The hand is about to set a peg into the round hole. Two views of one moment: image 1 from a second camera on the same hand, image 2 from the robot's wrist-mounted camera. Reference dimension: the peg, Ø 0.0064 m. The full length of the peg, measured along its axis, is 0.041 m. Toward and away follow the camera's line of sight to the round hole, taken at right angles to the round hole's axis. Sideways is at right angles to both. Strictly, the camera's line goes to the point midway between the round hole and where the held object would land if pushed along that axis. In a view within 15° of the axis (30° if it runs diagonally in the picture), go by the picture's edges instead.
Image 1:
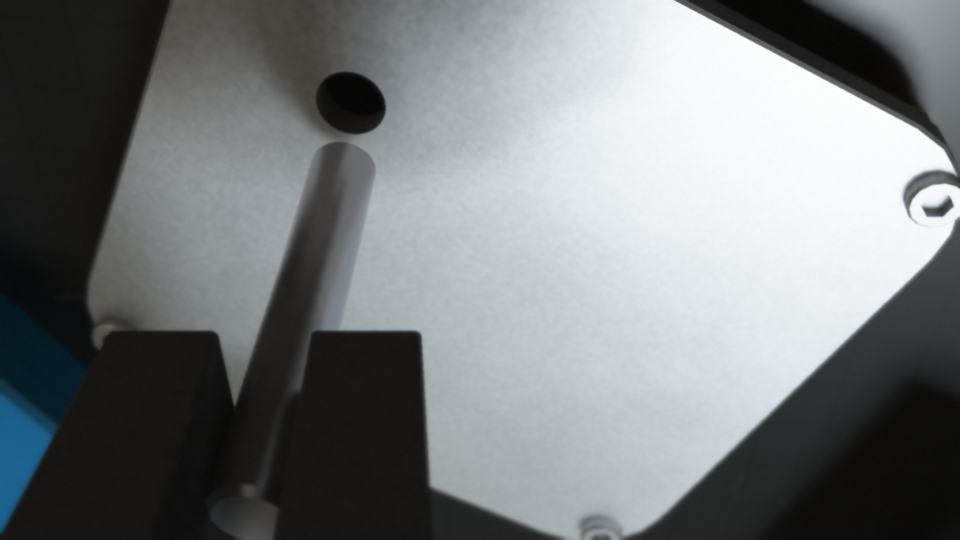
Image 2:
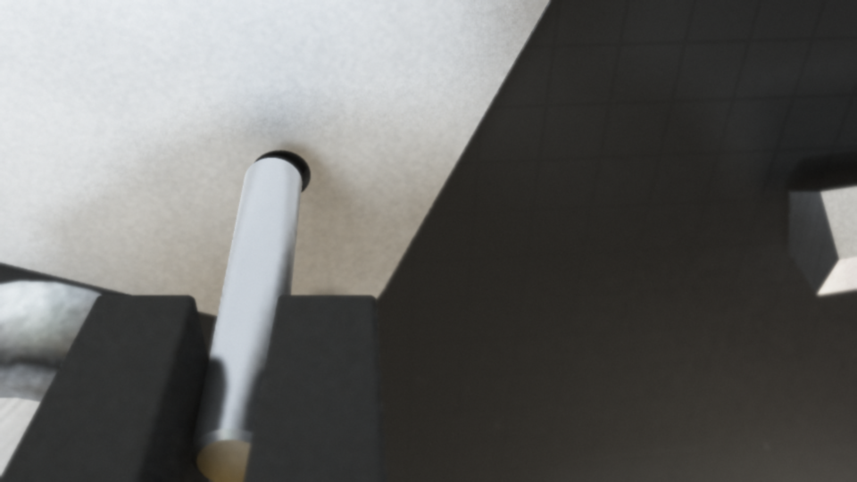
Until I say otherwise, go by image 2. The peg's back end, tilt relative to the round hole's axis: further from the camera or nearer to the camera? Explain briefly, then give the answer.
Leading end at [273, 179]
30 mm back along its center line: [246, 364]
If it were straight, that would be at [268, 375]
The difference has a component of 10.4 px nearer to the camera
At about 7.96 px/mm, that's 10.4 / 7.96 = 1.3 mm
Its back end leans asin(1.3 / 30) = 2° that way, so its leading end points further from the camera
Final answer: nearer
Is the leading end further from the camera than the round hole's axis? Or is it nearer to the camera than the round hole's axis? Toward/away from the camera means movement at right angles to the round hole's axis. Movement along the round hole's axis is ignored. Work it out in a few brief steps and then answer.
Image 2: leading end at [273, 179], round hole at [280, 175]
Image 1: leading end at [344, 165], round hole at [350, 103]
Let g be the gap along the axis, d the offset away from image 2's camera, and s the offset to the right in image 2
s ≈ -0.8 mm
In image 2 it looks 0.5 mm out along the axis: 0.57 g + 0.82 d + 0.01 s = 0.5
In image 1 it looks 5.8 mm out along the axis: 0.54 g - 0.8 d + 0.25 s = 5.8
Solving: g = 5.9 mm, d = -3.5 mm
Final answer: nearer
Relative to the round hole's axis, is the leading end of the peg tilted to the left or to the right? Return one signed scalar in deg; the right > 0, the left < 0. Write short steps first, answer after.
Leading end at [273, 179]
30 mm back along its center line: [246, 364]
If it were straight, that would be at [268, 375]
The difference has a component of 21.9 px to the left
At about 11.7 px/mm, that's 21.9 / 11.7 = 1.9 mm
Its back end leans asin(1.9 / 30) = 4° that way, so its leading end points to the right
Final answer: 4
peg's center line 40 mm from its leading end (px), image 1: [252, 509]
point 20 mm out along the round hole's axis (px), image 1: [300, 221]
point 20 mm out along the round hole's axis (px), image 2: [278, 284]
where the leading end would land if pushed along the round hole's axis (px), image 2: [274, 151]
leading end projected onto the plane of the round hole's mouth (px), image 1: [357, 133]
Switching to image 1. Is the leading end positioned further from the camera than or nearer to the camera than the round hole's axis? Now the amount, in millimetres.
further, 3.1 mm
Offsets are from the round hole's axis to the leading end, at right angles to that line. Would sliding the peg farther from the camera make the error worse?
Yes
